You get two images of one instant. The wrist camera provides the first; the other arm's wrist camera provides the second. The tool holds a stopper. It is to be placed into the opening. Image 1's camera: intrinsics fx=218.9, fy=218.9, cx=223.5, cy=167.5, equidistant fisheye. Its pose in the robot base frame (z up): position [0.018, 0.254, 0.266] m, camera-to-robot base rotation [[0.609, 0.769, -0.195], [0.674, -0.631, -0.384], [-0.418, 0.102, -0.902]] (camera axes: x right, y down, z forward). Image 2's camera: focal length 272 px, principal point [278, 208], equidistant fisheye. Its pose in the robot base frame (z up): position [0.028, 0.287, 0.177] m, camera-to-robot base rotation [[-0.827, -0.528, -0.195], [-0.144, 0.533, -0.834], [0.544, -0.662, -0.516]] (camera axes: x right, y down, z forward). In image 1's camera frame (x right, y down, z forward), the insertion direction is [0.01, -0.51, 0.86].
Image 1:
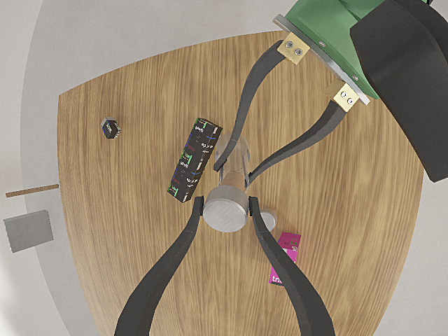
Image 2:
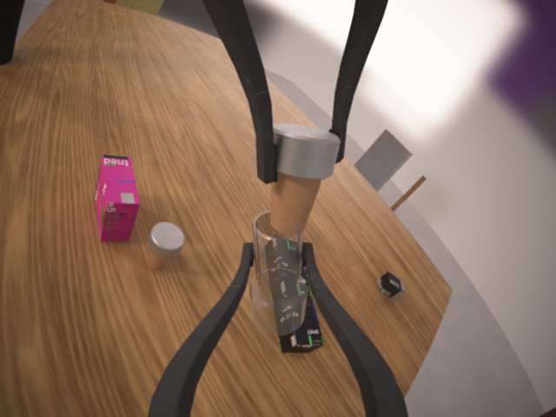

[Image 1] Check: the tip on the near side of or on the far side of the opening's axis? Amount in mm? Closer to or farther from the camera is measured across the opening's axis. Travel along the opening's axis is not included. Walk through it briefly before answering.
Image 1: tip at [234, 179], opening at [234, 185]
Image 2: tip at [287, 224], opening at [277, 222]
Let g be the gap along the axis, d the offset away from image 1's camera, and s the offset to the right in image 1
s ≈ 0.7 mm
In image 1 it looks -4.4 mm out along the axis: 0.58 g + 0.82 d = -4.4
In image 2 it looks -0.9 mm out along the axis: 0.81 g + 0.46 d - 0.36 s = -0.9
Solving: g = 3.8 mm, d = -8.0 mm
=> 8.0 mm to the near side

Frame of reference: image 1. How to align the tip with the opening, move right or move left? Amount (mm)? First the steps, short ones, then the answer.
Tip at [234, 179], opening at [234, 185]
Gap along the axis ≈ 3.8 mm
Pushed straight in, it lands at [234, 177]
Its miss has a component of 0.9 px right
Scale that way ≈ 1.26 px/mm
Offset = 0.9 / 1.26 = 0.7 mm
=> 0.7 mm left

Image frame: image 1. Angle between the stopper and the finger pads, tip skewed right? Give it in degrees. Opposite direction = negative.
11

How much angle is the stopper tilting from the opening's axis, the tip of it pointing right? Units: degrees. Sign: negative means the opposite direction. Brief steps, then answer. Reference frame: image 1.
Tip at [234, 179]
30 mm back along its center line: [227, 204]
If it were straight, that would be at [236, 205]
The difference has a component of 8.5 px left
At about 1.52 px/mm, that's 8.5 / 1.52 = 5.6 mm
Its rear end leans asin(5.6 / 30) = 11° that way, so its tip points right
=> 11
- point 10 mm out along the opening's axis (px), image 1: [234, 193]
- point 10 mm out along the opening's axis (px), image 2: [277, 205]
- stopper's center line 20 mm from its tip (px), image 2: [295, 183]
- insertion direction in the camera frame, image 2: [0.00, 0.84, 0.54]
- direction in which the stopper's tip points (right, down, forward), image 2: [-0.15, 0.89, 0.44]
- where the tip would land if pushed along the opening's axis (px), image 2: [287, 231]

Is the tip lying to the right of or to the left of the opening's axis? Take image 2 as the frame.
right

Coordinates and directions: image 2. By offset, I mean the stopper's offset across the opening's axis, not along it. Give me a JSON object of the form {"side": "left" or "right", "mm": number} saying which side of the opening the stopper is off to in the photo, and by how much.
{"side": "right", "mm": 4.4}
